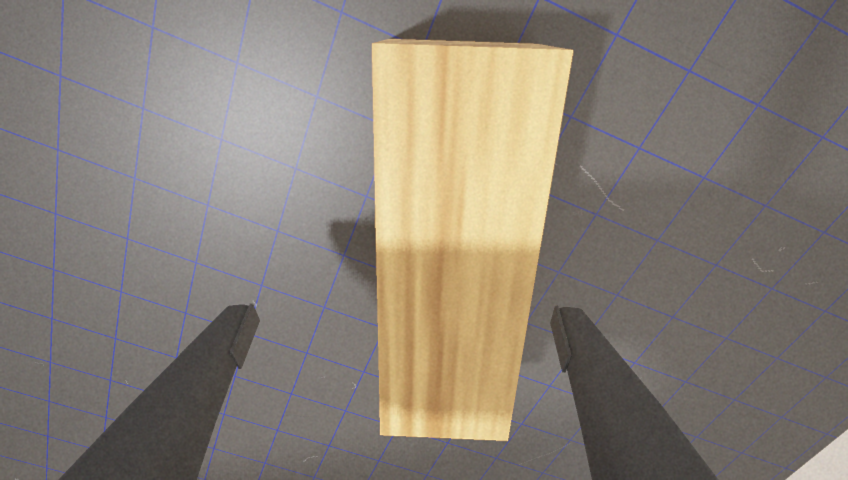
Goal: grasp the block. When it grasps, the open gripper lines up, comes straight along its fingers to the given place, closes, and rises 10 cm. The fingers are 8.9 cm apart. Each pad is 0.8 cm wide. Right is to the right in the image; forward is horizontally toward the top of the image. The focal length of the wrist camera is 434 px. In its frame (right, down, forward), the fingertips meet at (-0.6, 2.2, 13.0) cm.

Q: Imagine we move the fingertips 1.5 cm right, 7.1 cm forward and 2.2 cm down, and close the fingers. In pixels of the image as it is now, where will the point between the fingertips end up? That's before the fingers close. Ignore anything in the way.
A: (458, 53)

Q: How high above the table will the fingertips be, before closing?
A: 2.6 cm

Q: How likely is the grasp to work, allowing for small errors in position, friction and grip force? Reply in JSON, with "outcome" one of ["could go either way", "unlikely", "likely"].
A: {"outcome": "likely"}

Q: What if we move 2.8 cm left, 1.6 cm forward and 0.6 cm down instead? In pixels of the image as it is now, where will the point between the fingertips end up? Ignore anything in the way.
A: (308, 253)

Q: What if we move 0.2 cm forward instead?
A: (401, 307)

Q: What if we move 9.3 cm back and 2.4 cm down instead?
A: (411, 453)

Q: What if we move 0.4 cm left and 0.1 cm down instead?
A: (389, 309)

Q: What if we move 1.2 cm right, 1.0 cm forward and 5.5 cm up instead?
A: (449, 455)

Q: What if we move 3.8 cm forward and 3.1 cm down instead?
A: (407, 160)

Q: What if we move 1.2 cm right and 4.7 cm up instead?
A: (444, 450)
